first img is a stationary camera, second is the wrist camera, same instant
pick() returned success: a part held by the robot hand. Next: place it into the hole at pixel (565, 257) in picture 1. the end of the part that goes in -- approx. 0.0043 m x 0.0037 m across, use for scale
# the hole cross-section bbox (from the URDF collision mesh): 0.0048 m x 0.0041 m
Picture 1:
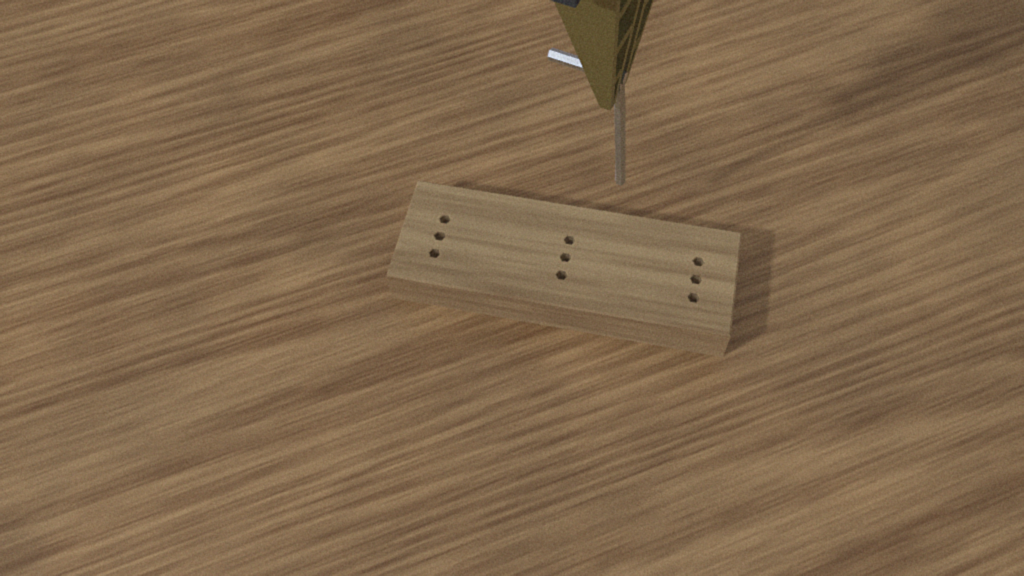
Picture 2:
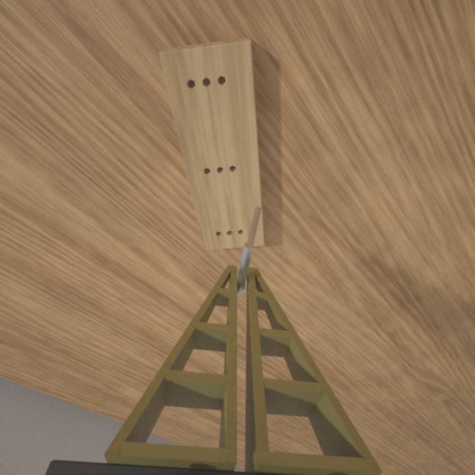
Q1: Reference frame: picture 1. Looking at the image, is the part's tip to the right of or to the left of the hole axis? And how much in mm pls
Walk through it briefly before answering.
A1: Tip at (620, 181), hole at (565, 257)
Gap along the axis ≈ 25.4 mm
Pushed straight in, it lands at (615, 217)
Its miss has a component of 46.2 px to the right
Scale that way ≈ 2.4 px/mm
Offset = 46.2 / 2.4 = 19.3 mm
=> right, 19.3 mm
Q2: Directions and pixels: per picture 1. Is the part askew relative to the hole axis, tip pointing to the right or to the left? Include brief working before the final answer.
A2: Tip at (620, 181)
50 mm back along its center line: (619, 111)
If it were straight, that would be at (631, 94)
The difference has a component of 10.8 px to the left
At about 2.87 px/mm, that's 10.8 / 2.87 = 3.8 mm
Its rear end leans asin(3.8 / 50) = 4° that way, so its tip points to the right
=> right
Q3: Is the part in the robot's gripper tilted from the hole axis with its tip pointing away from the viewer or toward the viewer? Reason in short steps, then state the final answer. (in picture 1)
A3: Tip at (620, 181)
50 mm back along its center line: (619, 111)
If it were straight, that would be at (631, 94)
The difference has a component of 16.5 px toward the viewer
At about 2.16 px/mm, that's 16.5 / 2.16 = 7.6 mm
Its rear end leans asin(7.6 / 50) = 9° that way, so its tip points away from the viewer
=> away
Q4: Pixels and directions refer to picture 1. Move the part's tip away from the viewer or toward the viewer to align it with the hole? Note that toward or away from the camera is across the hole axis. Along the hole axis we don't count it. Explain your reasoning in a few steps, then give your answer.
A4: Picture 1: tip at (620, 181), hole at (565, 257)
Picture 2: tip at (258, 209), hole at (220, 170)
Let g be the gap along the axis, d the offset away from picture 1's camera, and s the offset to the right in picture 1
s ≈ 19.2 mm
In picture 1 it looks 31.2 mm out along the axis: 0.54 g + 0.84 d - 0.04 s = 31.2
In picture 2 it looks 20.6 mm out along the axis: 0.43 g - 0.31 d + 0.85 s = 20.6
Solving: g = 25.5 mm, d = 21.6 mm
=> toward
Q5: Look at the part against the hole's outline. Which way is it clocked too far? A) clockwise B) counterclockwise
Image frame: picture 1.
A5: A
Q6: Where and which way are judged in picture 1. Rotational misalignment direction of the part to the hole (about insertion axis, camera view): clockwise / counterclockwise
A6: clockwise
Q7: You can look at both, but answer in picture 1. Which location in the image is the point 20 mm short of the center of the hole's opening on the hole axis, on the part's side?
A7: (567, 229)
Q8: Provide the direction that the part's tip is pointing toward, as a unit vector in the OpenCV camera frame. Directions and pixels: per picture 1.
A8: [0.12, 0.38, 0.92]
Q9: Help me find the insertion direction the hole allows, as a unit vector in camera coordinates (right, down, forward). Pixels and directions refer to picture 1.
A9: [0.02, 0.51, 0.86]
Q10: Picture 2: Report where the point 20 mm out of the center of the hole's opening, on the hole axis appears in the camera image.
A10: (218, 184)
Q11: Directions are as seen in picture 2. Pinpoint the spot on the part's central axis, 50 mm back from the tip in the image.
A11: (246, 258)
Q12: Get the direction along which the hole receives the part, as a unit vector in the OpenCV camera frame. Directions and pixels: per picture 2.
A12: [0.01, -0.62, 0.79]
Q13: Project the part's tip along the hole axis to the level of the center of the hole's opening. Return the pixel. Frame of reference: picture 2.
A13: (256, 189)
